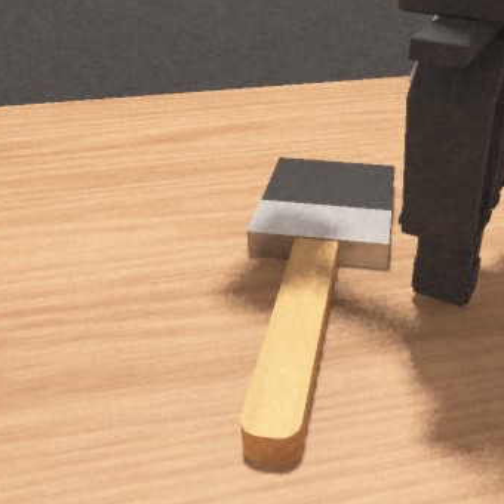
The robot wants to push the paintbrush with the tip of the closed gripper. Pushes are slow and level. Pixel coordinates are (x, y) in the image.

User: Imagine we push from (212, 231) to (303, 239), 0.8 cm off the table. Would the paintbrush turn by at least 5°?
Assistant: No
